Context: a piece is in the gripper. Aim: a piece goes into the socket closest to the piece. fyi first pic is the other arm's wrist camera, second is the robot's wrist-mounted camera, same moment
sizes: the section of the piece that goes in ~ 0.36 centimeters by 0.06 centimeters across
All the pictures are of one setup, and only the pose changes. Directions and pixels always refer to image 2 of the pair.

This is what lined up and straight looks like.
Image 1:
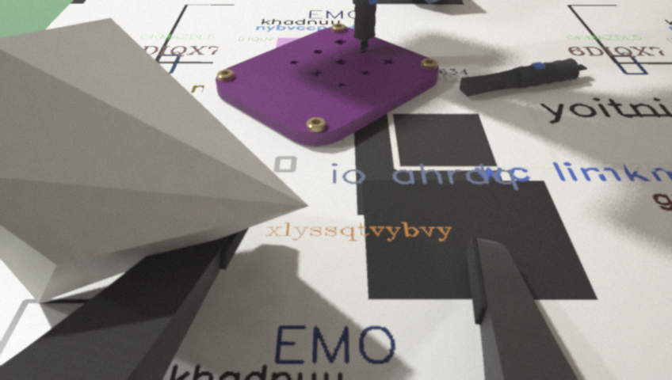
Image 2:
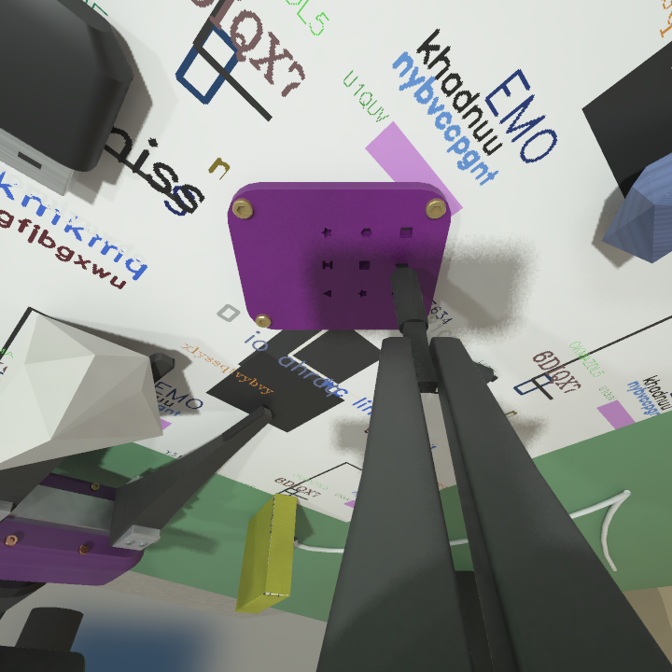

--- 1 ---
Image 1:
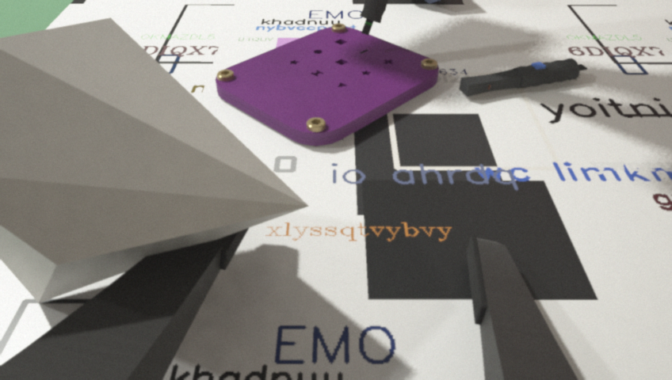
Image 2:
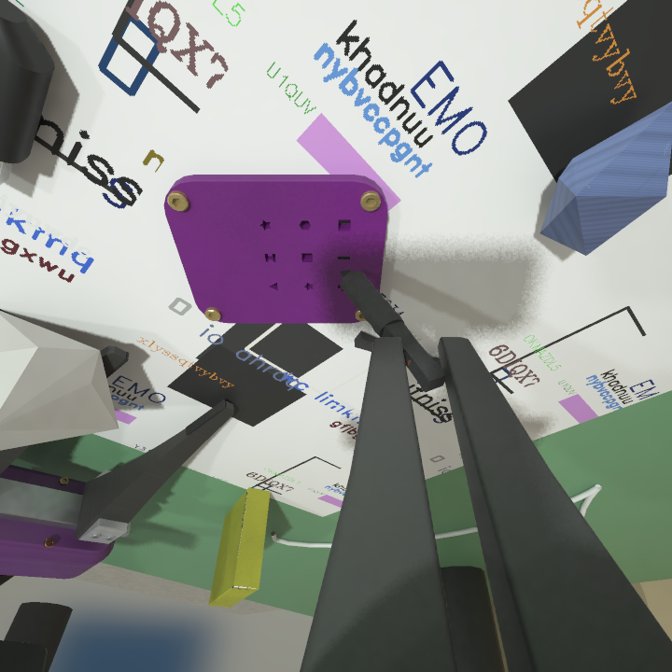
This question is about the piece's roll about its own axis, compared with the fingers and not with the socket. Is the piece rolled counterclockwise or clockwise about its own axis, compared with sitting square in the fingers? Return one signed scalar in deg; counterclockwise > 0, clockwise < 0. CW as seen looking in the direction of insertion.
-7
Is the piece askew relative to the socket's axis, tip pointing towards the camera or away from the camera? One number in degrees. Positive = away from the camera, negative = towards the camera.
-3

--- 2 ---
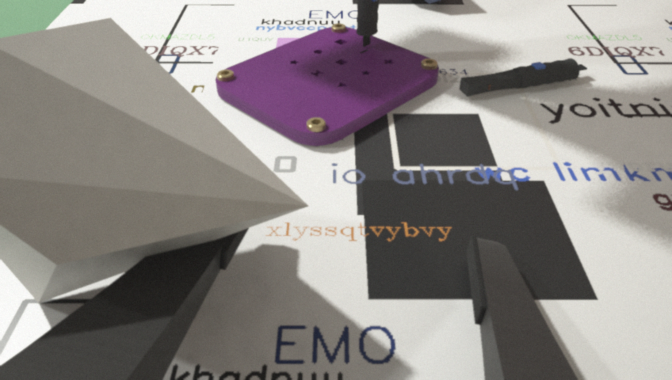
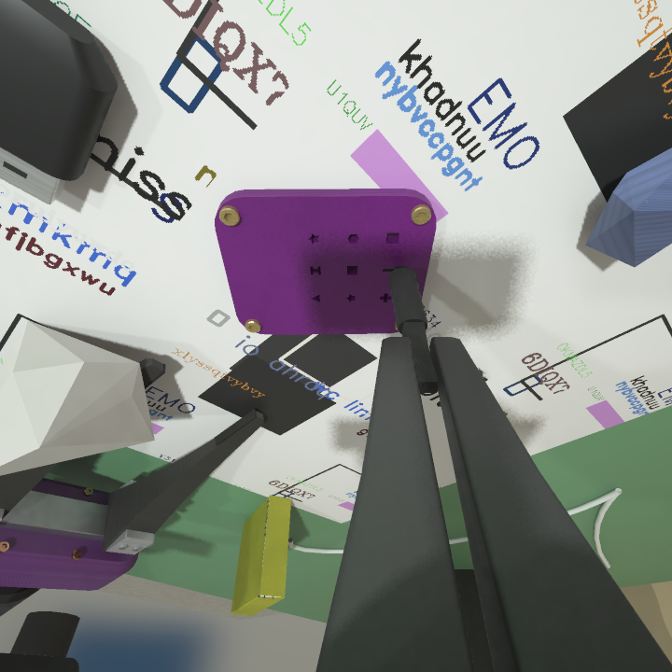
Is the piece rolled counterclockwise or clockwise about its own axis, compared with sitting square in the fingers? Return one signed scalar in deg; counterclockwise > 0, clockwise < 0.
0
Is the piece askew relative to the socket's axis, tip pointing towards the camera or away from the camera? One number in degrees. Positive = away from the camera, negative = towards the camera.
0
